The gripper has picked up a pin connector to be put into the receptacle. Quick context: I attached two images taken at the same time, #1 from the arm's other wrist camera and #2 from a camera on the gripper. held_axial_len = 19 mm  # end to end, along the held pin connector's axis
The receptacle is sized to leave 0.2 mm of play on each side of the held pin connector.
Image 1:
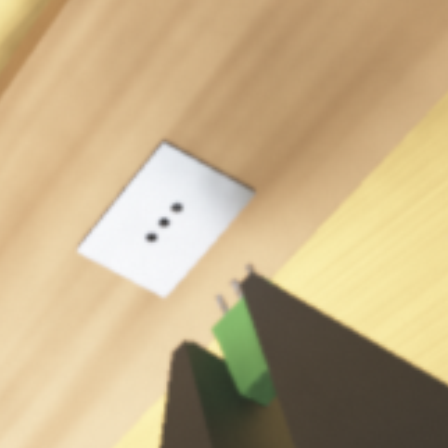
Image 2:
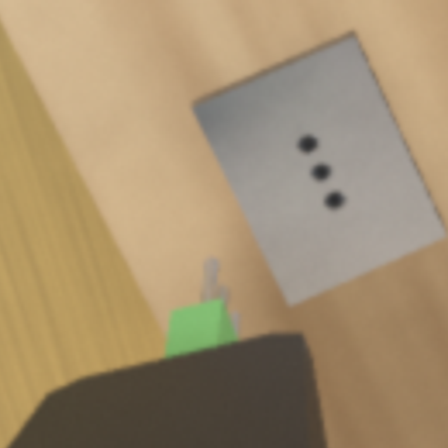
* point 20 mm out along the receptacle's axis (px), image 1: [168, 319]
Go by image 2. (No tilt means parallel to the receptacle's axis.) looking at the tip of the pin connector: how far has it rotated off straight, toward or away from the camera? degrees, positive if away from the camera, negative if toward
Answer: -10.2°
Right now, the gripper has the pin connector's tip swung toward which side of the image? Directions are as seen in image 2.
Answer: Right
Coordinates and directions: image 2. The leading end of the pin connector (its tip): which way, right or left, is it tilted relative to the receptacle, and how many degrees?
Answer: Right, 5.8°
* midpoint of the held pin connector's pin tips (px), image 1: [234, 282]
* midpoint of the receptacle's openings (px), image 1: [164, 223]
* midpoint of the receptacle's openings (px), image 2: [321, 173]
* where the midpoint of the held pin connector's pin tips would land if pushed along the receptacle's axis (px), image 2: [221, 235]
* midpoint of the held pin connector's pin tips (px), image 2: [222, 290]
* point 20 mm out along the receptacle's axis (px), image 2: [342, 328]
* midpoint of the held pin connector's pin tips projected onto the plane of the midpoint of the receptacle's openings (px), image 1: [230, 247]
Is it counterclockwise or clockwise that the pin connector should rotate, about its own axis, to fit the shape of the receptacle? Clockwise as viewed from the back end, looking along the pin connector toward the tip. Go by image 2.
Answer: counterclockwise
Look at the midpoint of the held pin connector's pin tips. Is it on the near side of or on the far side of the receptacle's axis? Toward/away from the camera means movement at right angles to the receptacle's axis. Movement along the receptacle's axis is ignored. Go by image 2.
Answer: far side
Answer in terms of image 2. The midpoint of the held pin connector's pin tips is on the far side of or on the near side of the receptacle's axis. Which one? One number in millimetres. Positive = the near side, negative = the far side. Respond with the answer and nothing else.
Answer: -4
